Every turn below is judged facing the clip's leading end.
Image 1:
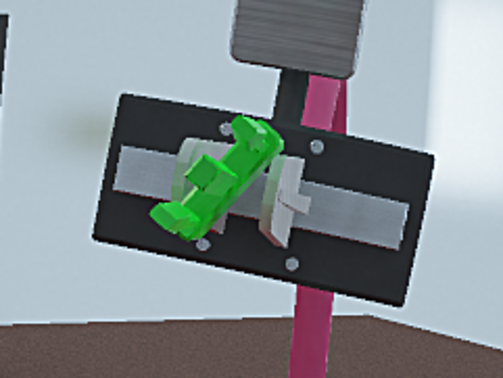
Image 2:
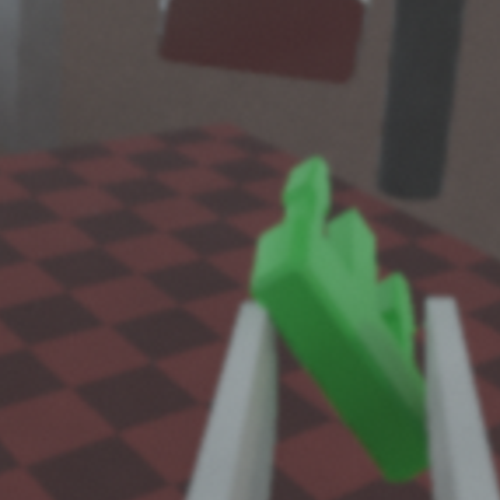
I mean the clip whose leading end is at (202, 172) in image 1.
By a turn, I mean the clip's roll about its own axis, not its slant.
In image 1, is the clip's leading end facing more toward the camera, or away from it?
Toward
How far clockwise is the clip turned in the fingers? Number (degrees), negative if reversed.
+31.1
